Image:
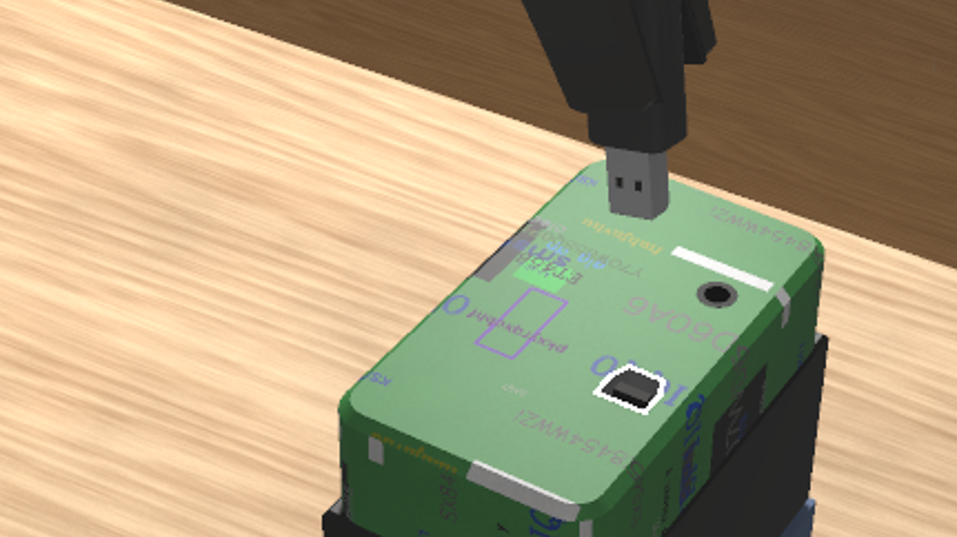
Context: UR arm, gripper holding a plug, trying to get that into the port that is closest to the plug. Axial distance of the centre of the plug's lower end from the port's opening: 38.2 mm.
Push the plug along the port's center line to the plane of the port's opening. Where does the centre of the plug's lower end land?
(632, 387)
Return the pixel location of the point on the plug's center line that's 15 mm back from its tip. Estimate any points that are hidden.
(637, 121)
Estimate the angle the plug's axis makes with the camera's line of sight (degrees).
67 degrees
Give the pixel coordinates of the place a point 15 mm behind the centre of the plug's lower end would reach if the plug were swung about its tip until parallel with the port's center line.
(647, 133)
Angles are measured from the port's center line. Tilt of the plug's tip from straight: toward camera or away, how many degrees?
Toward, 14°
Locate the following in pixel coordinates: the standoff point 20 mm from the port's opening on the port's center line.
(638, 297)
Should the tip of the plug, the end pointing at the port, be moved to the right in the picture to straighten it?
No
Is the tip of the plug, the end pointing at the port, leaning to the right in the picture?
Yes
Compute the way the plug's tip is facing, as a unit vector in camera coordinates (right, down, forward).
[0.03, 0.92, 0.39]
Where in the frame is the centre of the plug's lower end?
(643, 209)
